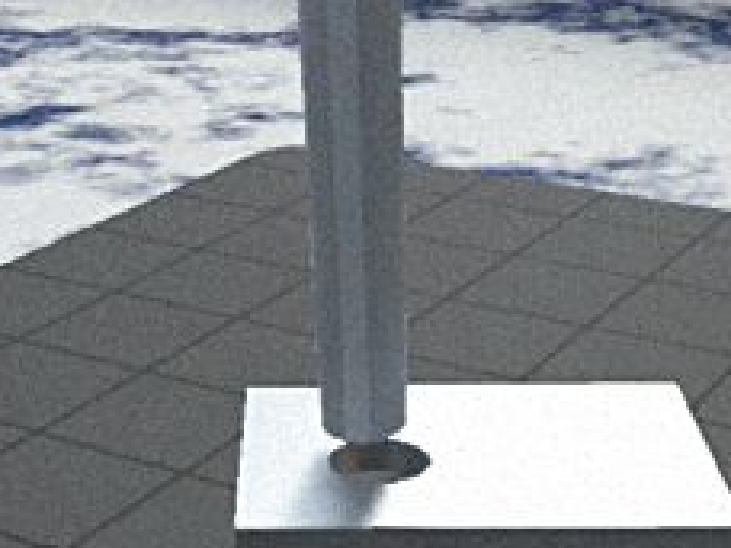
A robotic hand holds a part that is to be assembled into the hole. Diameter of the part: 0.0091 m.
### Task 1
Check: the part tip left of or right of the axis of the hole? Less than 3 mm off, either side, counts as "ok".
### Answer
ok

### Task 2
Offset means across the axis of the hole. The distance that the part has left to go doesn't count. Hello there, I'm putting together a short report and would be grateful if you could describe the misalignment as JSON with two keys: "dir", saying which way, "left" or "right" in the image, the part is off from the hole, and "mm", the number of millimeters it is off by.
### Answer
{"dir": "left", "mm": 1.7}

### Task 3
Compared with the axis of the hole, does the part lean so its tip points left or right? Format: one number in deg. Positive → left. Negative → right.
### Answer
-3

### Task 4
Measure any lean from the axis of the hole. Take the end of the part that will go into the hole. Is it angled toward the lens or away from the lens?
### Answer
Away from the lens

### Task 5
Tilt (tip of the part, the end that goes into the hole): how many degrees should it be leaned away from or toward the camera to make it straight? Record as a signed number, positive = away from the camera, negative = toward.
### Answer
-5°

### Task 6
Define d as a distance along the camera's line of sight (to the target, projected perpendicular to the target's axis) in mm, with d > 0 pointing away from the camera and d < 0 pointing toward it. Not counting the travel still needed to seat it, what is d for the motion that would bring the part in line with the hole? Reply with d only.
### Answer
-3.7

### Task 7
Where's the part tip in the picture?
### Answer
[364, 421]

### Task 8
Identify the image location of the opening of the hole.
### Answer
[380, 460]

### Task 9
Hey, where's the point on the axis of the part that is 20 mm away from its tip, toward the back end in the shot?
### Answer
[357, 237]

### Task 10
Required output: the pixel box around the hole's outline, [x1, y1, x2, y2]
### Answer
[328, 438, 432, 484]

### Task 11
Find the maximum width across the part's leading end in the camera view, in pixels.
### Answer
87

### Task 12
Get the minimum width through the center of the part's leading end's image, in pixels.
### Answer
43

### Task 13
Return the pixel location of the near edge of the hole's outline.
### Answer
[379, 484]

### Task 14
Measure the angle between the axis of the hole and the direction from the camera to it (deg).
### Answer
64

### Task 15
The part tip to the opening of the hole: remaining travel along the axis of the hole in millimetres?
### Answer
2.7 mm

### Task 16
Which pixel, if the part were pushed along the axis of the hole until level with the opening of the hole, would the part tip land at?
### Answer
[363, 444]

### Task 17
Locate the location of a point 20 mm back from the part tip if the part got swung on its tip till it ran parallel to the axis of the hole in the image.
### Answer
[367, 230]

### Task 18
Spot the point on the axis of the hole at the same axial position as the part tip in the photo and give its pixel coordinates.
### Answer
[380, 436]

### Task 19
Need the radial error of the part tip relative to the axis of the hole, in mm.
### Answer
4.1

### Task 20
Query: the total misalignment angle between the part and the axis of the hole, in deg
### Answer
6
